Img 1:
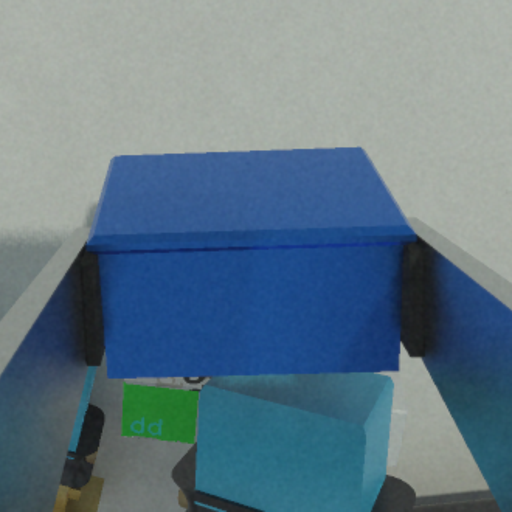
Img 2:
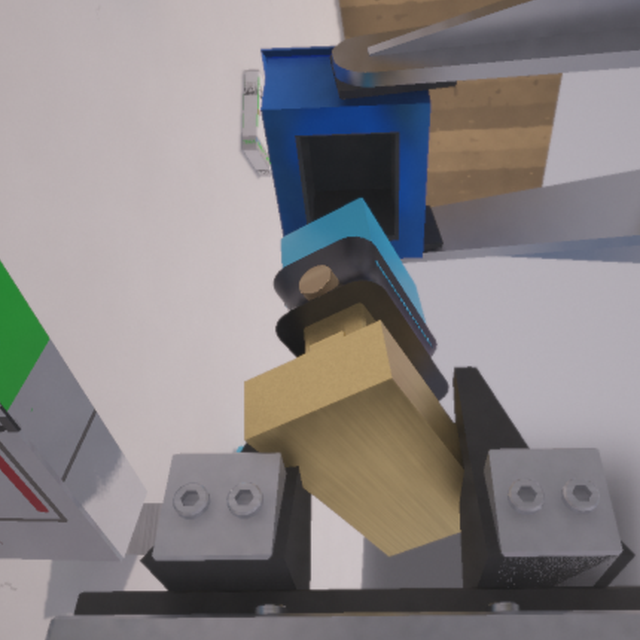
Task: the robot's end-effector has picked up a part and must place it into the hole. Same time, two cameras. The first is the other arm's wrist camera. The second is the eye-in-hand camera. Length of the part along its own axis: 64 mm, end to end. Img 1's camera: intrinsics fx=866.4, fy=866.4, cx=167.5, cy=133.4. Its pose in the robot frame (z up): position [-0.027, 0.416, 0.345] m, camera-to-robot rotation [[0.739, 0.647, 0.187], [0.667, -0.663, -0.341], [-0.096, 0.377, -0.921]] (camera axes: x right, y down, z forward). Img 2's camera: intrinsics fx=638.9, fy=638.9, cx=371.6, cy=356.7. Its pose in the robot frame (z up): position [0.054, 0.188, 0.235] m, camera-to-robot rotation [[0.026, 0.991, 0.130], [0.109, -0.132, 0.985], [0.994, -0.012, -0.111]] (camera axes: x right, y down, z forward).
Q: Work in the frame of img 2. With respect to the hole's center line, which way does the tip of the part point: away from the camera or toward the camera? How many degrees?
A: Away, 5 degrees

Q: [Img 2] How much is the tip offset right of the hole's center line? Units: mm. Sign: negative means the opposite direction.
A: -0.3

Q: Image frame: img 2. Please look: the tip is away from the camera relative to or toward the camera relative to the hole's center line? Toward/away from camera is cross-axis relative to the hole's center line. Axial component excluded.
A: Away

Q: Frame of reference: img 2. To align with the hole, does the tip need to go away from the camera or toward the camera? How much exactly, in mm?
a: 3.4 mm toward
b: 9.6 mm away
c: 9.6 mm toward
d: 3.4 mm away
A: c

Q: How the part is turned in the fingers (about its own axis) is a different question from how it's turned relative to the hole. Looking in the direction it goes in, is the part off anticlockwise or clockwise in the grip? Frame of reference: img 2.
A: anticlockwise

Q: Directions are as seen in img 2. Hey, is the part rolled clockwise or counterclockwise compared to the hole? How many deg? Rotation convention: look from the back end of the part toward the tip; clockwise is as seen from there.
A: Counterclockwise, 25 degrees

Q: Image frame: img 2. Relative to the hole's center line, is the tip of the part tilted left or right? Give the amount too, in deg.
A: Left, 6 degrees

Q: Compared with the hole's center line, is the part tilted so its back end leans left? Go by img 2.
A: No

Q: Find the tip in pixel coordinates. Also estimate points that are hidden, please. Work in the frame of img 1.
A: (299,380)

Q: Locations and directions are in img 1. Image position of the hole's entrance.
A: (245,317)

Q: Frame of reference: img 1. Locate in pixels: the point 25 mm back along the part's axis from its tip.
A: (290,501)

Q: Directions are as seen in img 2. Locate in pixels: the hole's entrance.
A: (351,192)

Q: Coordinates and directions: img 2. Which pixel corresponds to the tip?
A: (350,259)

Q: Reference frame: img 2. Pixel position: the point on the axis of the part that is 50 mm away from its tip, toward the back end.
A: (379,421)

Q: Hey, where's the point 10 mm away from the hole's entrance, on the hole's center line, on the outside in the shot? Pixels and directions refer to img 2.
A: (351,219)

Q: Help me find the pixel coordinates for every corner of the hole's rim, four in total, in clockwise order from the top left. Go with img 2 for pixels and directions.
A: (299,139), (395,135), (395,237), (312,241)

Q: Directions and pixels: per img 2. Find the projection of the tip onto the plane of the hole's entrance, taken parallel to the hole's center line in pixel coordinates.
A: (350,222)

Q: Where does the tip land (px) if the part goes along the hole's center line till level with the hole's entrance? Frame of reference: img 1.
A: (298,313)

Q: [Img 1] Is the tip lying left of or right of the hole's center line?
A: Right

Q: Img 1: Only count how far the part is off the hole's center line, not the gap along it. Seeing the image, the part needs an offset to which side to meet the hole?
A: The left
